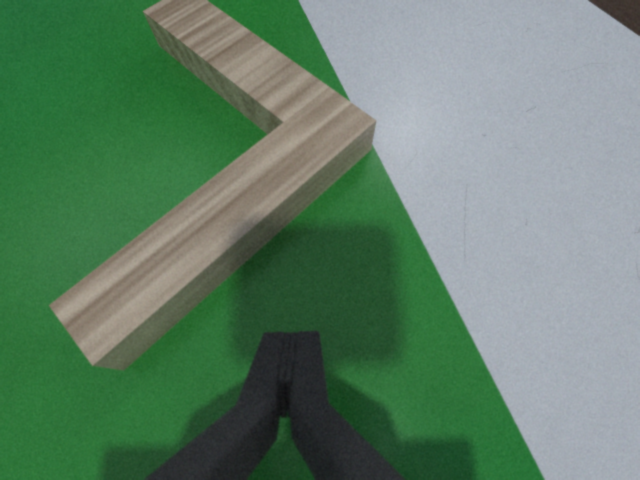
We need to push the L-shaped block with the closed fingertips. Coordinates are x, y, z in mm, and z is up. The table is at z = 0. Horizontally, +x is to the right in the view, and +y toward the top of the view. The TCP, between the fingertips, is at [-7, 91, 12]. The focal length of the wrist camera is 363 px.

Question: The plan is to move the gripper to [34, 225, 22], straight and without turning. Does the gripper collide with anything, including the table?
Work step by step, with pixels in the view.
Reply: Path of the gripper's tip: [292, 347] to [394, 24]
Height above the table: 12 mm to 22 mm
After 66 mm, a finger hits the L-shaped block at [324, 165].
Answer: Yes

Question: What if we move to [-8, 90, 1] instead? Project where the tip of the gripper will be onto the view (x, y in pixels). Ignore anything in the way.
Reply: [291, 355]
